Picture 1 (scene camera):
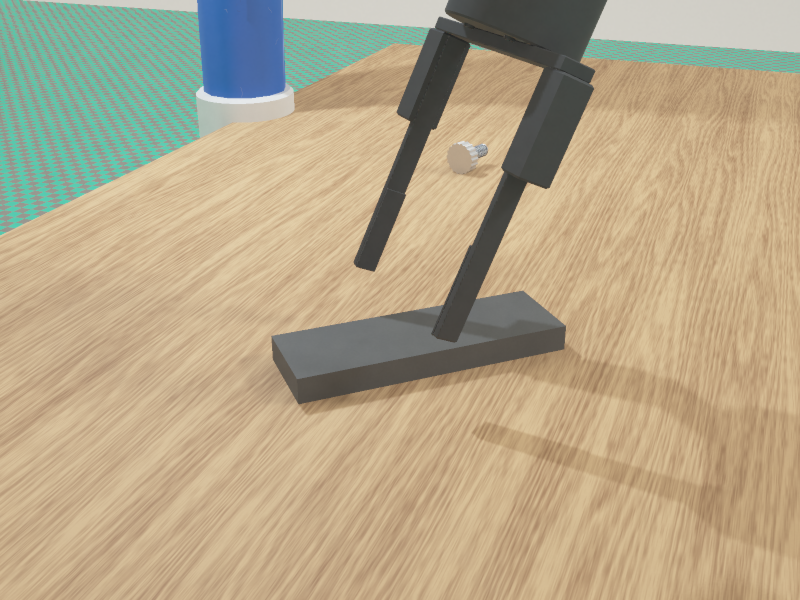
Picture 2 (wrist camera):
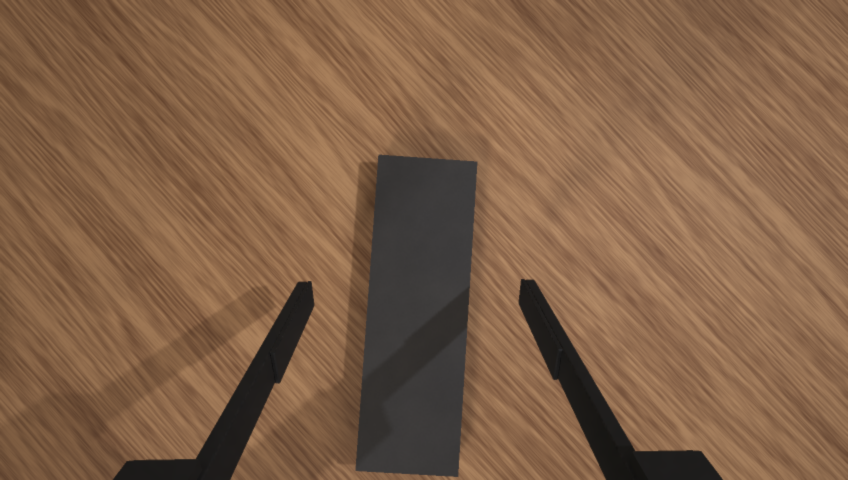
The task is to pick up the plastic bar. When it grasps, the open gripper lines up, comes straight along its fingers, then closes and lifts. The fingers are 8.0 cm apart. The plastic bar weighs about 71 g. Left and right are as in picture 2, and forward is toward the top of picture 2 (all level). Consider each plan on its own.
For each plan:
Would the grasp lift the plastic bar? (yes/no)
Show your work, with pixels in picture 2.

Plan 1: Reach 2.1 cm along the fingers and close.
Open fingertips: (324, 268) and (507, 267)
Their height above the table: 1.3 cm
Way in: clear.
The fingers overlap it by 0.3 cm from their tips.
Width at the pads: 4.3 cm
Once gripped, the pads press on it about 5° from head-on.
Weight: about 71 g
Center of mass: (417, 311)
The pads can hold that.
Answer: yes

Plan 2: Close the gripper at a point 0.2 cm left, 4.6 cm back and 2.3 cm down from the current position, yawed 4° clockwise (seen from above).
Open fingertips: (321, 387) and (502, 398)
Their height above the table: 0.8 cm
Way in: clear.
The fingers overlap it by 0.8 cm from their tips.
Width at the pads: 4.3 cm
Once gripped, the pads press on it head-on.
Weight: about 71 g
Center of mass: (417, 311)
The pads can hold that.
Answer: yes

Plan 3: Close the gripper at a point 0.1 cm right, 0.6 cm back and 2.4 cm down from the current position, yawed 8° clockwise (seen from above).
Open fingertips: (330, 289) and (507, 313)
Their height above the table: 0.8 cm
Way in: clear.
The fingers overlap it by 0.8 cm from their tips.
Width at the pads: 4.4 cm
Once gripped, the pads press on it head-on.
Weight: about 71 g
Center of mass: (417, 311)
The pads can hold that.
Answer: yes
